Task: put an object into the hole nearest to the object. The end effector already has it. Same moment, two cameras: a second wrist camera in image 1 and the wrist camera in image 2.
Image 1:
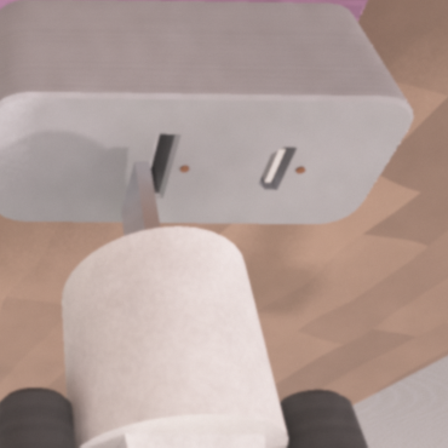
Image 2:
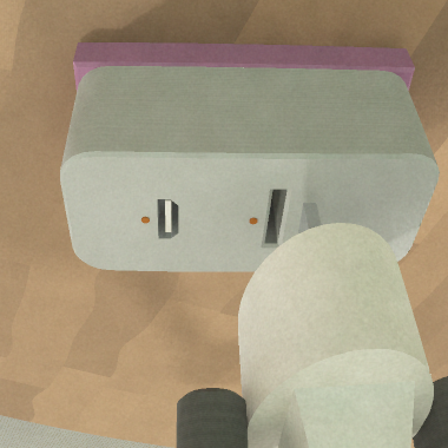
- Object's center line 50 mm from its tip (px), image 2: x=336, y=423
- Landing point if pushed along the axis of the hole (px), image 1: x=131, y=169
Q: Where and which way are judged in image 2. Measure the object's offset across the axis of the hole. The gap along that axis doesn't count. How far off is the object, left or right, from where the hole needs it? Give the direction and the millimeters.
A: 6.2 mm right
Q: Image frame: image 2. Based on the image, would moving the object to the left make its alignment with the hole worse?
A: No
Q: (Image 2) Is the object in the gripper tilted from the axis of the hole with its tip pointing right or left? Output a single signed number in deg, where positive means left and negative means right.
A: 1
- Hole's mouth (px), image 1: x=160, y=167
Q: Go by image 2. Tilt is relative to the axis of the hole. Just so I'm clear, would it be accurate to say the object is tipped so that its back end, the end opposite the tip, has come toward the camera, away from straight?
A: Yes
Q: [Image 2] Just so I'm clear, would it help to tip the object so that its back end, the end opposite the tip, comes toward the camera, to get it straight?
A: No
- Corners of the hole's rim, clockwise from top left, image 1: x=160, y=136, x=176, y=137, x=159, y=196, x=145, y=196
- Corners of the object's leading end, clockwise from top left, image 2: x=303, y=203, x=315, y=202, x=304, y=260, x=293, y=260
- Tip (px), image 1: x=134, y=186
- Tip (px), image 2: x=304, y=232
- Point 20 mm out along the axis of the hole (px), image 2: x=283, y=290
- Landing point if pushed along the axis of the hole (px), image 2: x=301, y=218
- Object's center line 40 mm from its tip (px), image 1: x=162, y=383
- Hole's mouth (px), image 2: x=275, y=220
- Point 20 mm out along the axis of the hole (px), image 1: x=177, y=247
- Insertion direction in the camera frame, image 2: [0.00, -0.64, 0.77]
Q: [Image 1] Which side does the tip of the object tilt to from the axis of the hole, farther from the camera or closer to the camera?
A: Closer
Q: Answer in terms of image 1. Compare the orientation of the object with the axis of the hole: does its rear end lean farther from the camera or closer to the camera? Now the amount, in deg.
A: Farther, 6°
